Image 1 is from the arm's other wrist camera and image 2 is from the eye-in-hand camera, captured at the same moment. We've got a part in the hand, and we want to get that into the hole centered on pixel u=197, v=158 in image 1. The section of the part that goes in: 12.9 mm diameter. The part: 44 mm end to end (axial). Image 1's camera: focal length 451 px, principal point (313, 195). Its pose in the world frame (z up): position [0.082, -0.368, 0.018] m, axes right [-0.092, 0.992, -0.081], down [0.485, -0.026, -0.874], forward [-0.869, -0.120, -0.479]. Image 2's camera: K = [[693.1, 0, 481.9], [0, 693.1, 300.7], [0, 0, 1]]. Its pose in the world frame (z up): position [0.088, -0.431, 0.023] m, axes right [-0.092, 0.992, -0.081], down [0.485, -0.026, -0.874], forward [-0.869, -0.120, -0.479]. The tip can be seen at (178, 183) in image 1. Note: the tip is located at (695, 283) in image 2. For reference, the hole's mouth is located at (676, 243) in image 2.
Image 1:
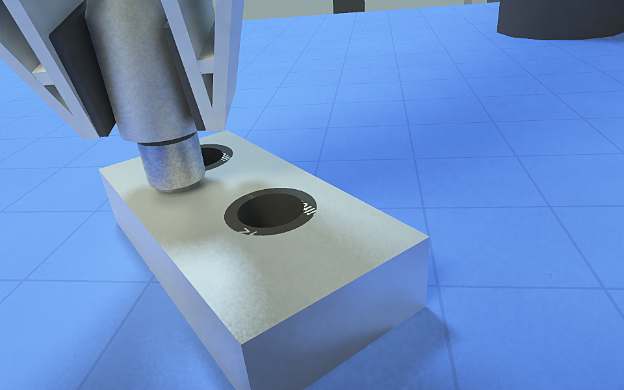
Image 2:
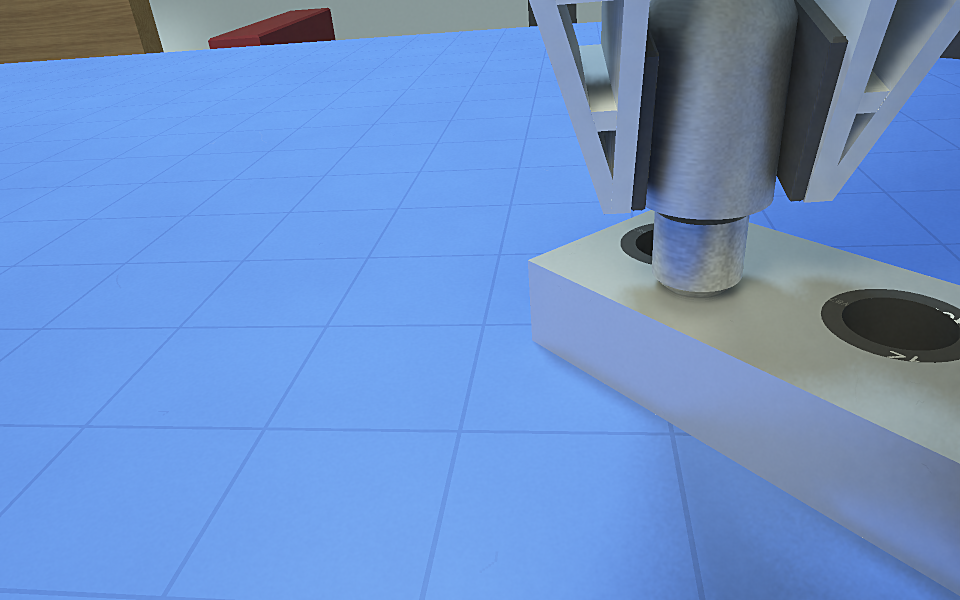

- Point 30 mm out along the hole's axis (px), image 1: (170, 37)
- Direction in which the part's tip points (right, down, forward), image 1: [0.07, 0.87, 0.48]
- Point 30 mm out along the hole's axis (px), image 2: (687, 58)
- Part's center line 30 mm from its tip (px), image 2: (712, 77)
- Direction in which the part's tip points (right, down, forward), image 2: [0.07, 0.87, 0.48]
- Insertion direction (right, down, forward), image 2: [0.08, 0.87, 0.48]
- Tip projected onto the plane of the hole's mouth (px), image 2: (695, 284)
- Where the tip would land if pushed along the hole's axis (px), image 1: (179, 184)

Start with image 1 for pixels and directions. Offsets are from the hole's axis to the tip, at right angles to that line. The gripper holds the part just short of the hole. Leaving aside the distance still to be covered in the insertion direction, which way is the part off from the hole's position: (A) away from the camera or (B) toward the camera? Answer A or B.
B

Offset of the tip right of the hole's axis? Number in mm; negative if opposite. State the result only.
-5.6

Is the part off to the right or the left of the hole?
It's off to the left.

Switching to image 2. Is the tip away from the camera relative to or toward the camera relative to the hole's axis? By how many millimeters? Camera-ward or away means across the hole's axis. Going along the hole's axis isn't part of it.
Toward, 14.6 mm

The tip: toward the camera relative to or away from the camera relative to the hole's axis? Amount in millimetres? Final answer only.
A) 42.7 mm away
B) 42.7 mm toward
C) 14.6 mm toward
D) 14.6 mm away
C
